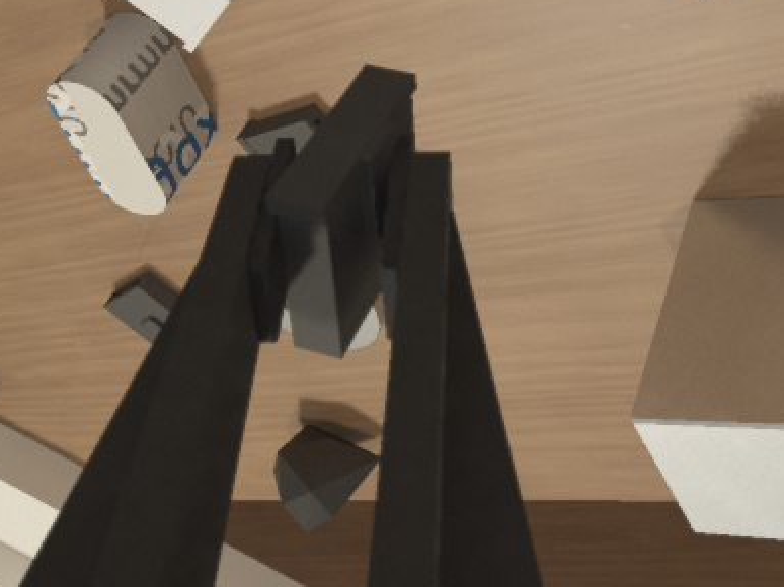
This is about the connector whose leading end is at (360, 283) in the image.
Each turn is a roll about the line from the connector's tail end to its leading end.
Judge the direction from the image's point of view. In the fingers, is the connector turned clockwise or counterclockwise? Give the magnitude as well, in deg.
20° clockwise
